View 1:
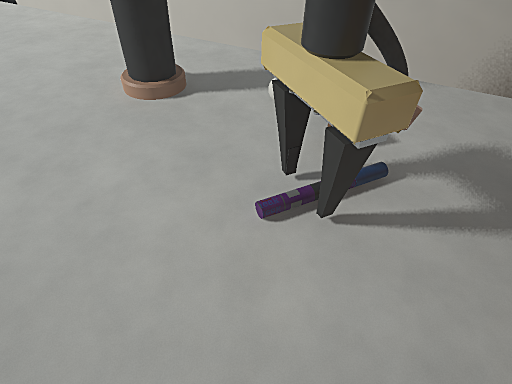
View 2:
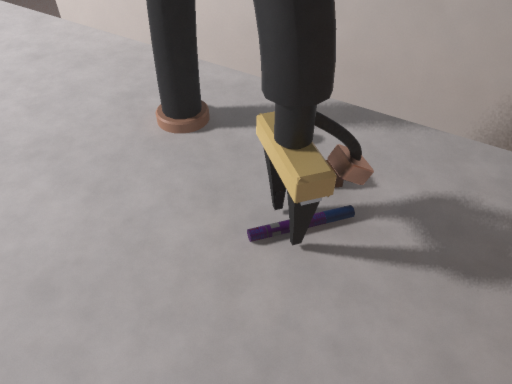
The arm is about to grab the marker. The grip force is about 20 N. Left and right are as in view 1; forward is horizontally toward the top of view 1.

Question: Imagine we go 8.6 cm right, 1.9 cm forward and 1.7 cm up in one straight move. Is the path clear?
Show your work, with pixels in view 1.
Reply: Path of the gripper's tip: (305, 191) to (395, 166)
Height above the table: 0.7 cm to 2.4 cm
Nothing is in the way.
Answer: Yes.
